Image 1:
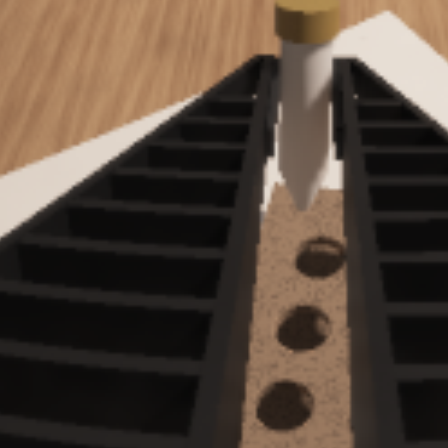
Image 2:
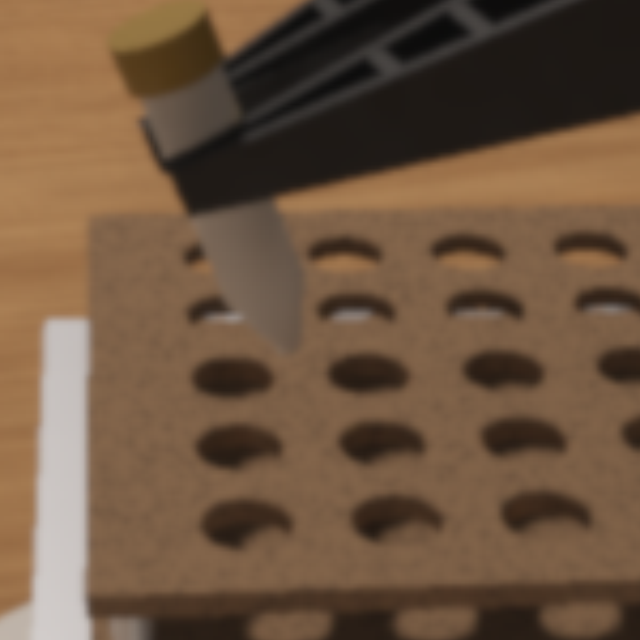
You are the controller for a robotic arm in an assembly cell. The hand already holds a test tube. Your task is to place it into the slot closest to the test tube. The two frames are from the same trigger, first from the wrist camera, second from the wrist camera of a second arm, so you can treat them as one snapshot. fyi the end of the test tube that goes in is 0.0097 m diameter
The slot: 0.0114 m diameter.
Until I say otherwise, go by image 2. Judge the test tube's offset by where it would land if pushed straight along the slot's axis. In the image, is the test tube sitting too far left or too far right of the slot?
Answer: Right
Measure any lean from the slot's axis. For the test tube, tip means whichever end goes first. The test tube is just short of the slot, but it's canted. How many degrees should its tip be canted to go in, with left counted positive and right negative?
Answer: +21°
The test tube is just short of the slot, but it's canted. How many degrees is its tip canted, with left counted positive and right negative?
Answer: -21°
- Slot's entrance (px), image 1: (318, 256)
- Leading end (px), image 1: (302, 207)
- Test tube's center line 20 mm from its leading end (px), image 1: (305, 116)
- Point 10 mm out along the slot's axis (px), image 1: (315, 230)
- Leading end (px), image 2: (291, 350)
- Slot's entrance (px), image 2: (247, 523)
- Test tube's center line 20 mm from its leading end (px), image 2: (230, 203)
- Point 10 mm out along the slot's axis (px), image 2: (247, 453)
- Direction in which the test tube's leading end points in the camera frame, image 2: [0.34, 0.80, 0.49]
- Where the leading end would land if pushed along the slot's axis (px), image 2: (289, 525)
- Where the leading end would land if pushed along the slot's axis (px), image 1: (311, 275)
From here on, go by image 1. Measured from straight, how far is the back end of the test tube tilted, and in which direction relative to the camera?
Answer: 19°, away from the camera
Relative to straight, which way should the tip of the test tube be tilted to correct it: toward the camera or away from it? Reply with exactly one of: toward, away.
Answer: away
